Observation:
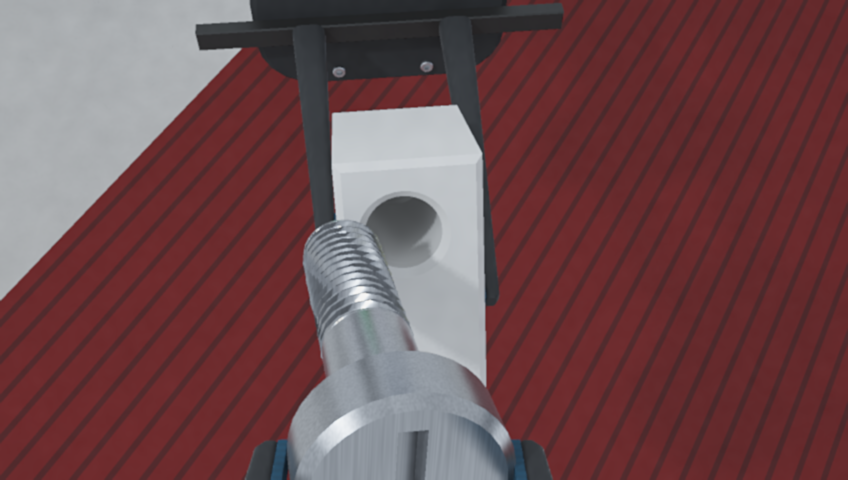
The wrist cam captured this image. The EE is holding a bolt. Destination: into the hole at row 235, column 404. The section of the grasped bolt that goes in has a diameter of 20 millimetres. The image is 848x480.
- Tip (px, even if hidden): (341, 253)
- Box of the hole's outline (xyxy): [365, 198, 443, 271]
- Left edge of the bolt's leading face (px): (305, 258)
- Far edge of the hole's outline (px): (407, 270)
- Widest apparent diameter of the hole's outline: 78 px
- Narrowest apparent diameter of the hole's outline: 72 px
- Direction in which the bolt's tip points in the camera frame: [-0.21, -0.45, 0.87]
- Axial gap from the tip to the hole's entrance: 0.0064 m
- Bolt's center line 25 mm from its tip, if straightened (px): (342, 297)
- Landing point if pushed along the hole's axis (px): (341, 243)

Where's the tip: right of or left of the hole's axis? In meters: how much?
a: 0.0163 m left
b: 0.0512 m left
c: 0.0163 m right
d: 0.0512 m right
a

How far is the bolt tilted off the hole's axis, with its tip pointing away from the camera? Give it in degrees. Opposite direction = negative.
-5.0

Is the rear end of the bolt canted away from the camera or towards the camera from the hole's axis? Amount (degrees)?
5.0° away

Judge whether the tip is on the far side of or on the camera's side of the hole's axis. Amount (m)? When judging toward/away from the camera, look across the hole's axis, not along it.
0.0005 m to the far side

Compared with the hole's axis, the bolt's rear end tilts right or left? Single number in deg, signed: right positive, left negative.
6.5

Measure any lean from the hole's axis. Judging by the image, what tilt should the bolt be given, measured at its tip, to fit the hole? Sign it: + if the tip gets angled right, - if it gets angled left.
6.5°
